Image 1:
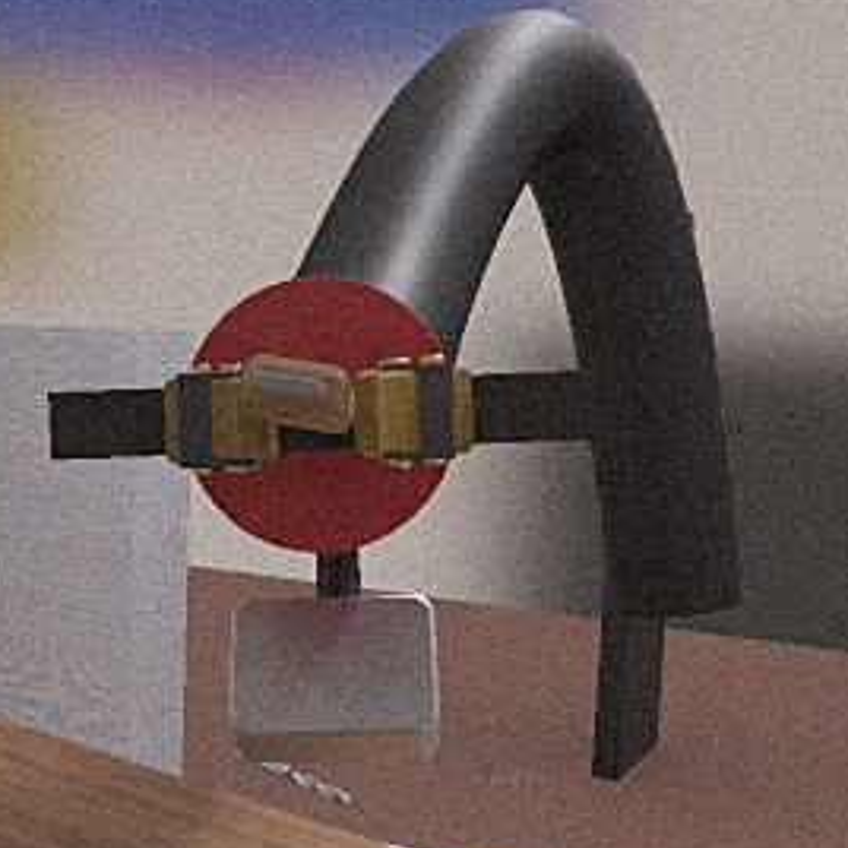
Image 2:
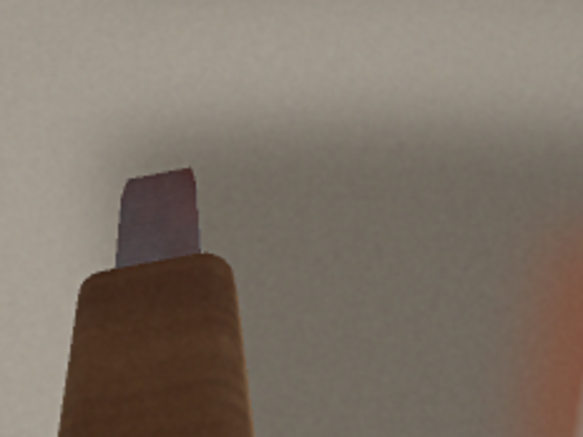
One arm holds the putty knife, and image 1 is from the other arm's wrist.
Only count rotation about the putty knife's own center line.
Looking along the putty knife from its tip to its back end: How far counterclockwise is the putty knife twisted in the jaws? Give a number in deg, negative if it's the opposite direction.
-11.5

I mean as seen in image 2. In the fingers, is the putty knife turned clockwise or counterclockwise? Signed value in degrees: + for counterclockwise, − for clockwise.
+11.5

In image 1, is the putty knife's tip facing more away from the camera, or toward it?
Toward
